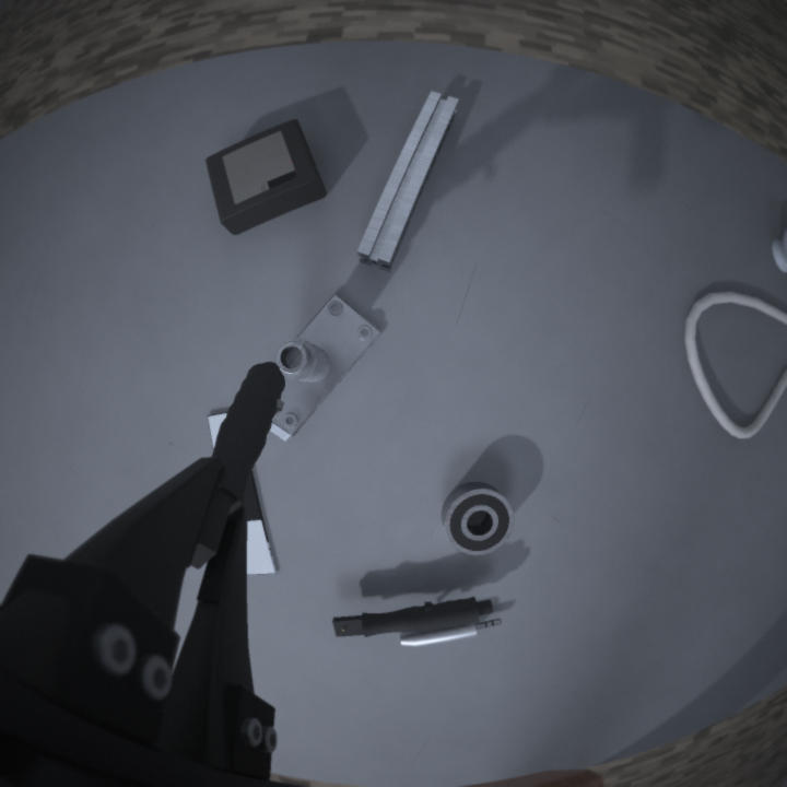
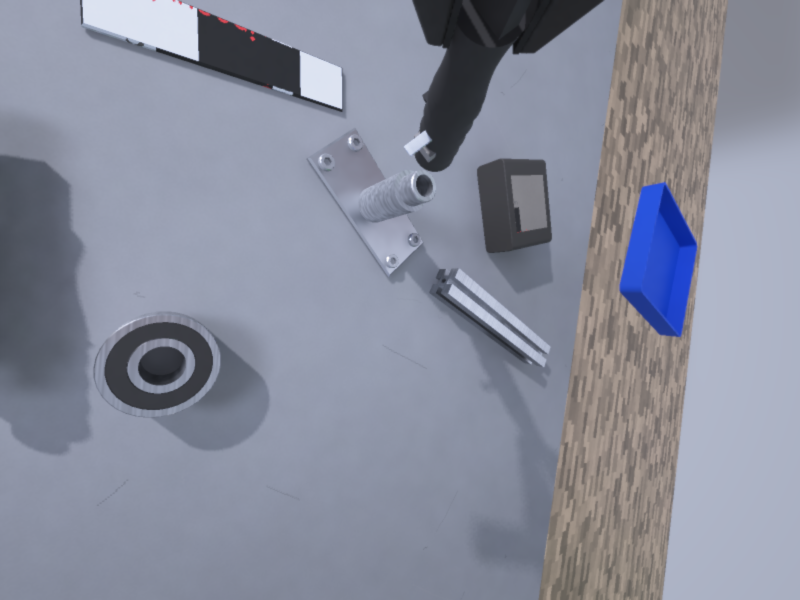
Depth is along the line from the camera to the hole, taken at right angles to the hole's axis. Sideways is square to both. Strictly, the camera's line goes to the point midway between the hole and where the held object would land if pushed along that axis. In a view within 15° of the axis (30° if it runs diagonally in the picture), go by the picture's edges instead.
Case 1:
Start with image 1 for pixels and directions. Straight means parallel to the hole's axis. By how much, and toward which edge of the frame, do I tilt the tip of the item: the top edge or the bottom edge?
29° toward the bottom edge
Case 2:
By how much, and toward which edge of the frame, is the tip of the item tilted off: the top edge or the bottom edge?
29° toward the top edge
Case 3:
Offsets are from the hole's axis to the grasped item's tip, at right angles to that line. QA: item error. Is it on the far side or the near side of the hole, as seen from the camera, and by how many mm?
Far side, 4 mm
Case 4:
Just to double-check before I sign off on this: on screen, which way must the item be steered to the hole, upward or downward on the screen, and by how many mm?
Upward, 6 mm
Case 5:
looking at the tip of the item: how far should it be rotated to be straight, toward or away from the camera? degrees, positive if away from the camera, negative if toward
-12°
